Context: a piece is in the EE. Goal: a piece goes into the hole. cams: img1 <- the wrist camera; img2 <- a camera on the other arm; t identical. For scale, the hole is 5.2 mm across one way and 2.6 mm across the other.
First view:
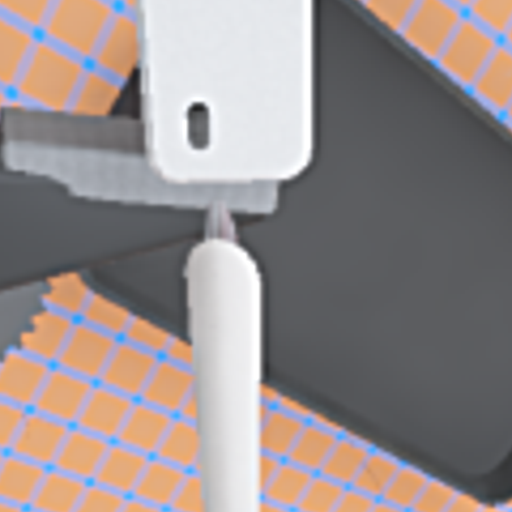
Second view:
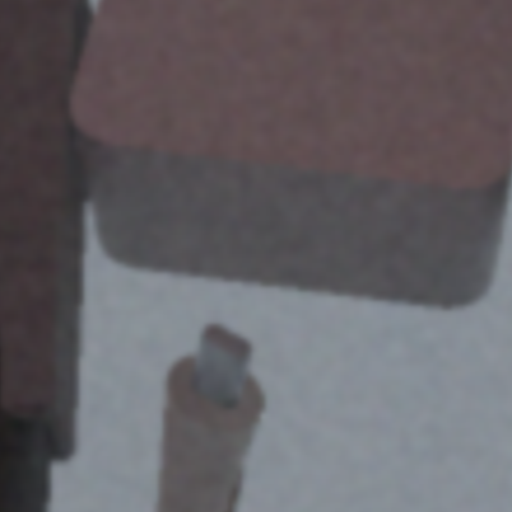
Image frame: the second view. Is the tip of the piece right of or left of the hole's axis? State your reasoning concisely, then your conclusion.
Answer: Tip at (227, 340), hole at (196, 209)
Gap along the axis ≈ 22.2 mm
Pushed straight in, it lands at (213, 193)
Its miss has a component of 18.9 px right
Scale that way ≈ 13.95 px/mm
Offset = 18.9 / 13.95 = 1.4 mm
So: right
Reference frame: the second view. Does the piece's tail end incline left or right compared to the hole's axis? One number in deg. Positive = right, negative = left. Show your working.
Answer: Tip at (227, 340)
30 mm back along its center line: (194, 487)
If it were straight, that would be at (241, 486)
The difference has a component of 47.0 px left
At about 10.29 px/mm, that's 47.0 / 10.29 = 4.6 mm
Its tail end leans asin(4.6 / 30) = 9° that way, so its tip points right
So: -9
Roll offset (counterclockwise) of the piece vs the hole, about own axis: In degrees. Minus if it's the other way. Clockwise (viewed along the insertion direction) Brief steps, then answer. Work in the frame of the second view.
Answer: Across its tip, its midline runs from (203, 327) to (251, 353)
Matched to the hole, that would run from (200, 334) to (254, 345)
So it's rolled about 18° counterclockwise
So: 18
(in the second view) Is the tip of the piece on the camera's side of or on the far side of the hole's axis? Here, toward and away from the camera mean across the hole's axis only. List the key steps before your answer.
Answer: The second view: tip at (227, 340), hole at (196, 209)
The first view: tip at (221, 218), hole at (198, 126)
Let g be the gap along the axis, d the offset away from the second view's camera, and s the offset to the right in the second view
s ≈ 1.4 mm
In the second view it looks 11.0 mm out along the axis: 0.54 g - 0.84 d + 0.01 s = 11.0
In the first view it looks 1.5 mm across the axis (right is positive): 0.95 d + 0.3 s = 1.5
Solving: g = 22.1 mm, d = 1.1 mm
So: far side
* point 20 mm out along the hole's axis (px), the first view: (206, 217)
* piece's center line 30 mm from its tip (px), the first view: (228, 431)
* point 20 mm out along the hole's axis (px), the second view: (211, 342)
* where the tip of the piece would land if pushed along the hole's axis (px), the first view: (212, 116)
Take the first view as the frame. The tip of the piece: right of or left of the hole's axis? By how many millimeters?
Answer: right, 1.5 mm
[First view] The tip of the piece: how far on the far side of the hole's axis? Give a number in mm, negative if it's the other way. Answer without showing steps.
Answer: -0.9
